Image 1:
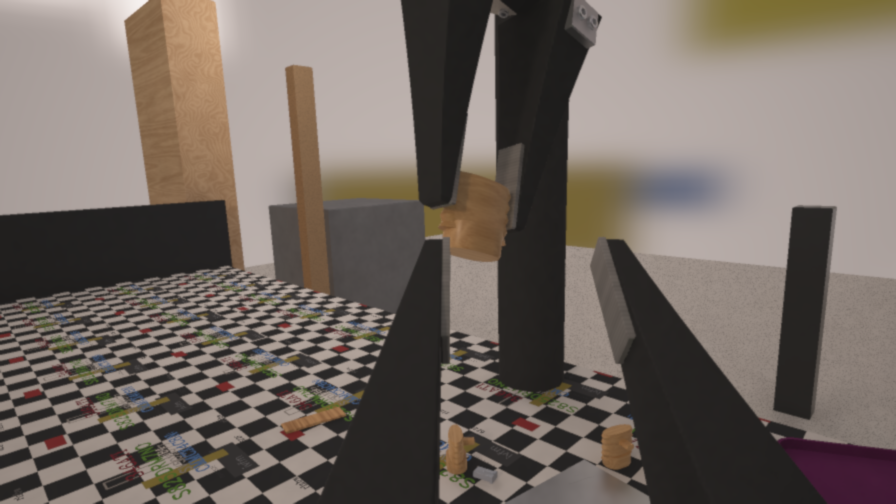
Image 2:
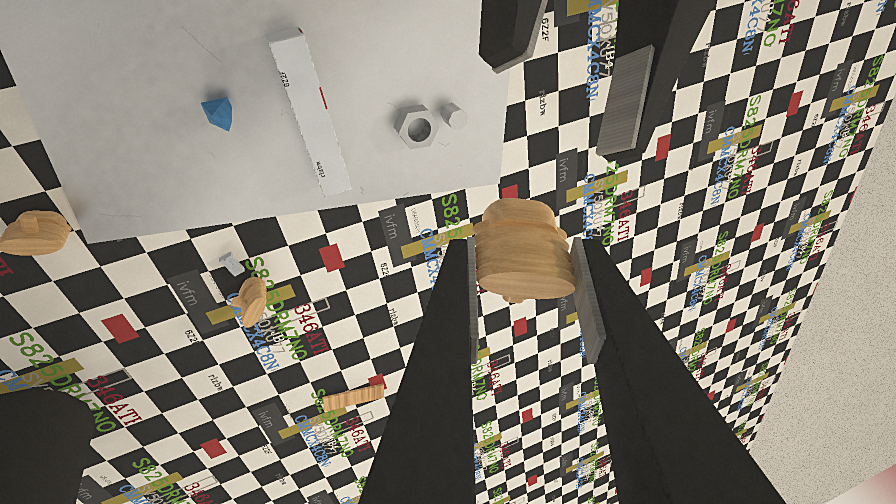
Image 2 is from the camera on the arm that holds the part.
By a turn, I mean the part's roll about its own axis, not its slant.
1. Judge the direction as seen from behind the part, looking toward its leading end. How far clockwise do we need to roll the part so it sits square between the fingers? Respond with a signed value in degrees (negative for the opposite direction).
-8
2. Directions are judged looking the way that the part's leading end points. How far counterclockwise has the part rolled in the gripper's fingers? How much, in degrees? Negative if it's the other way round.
-8
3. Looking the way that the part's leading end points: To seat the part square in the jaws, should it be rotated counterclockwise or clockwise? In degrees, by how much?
8° counterclockwise
